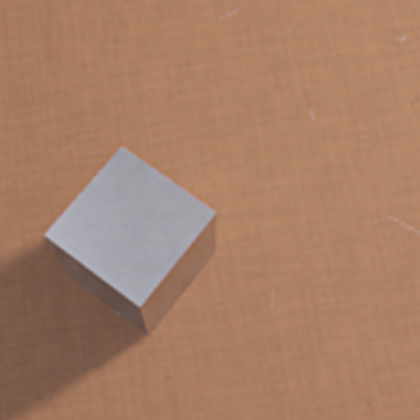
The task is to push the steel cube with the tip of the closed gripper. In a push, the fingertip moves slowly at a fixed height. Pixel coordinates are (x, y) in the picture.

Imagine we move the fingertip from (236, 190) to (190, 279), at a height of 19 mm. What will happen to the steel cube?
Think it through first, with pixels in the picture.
In the picture, it goes mostly down.
The center of mass is at (135, 243).
The push's line passes right of the center of mass.
Pushing down, right of the center of mass, turns it clockwise.
Answer: It slides, and turns clockwise by about 45° (seen from above).
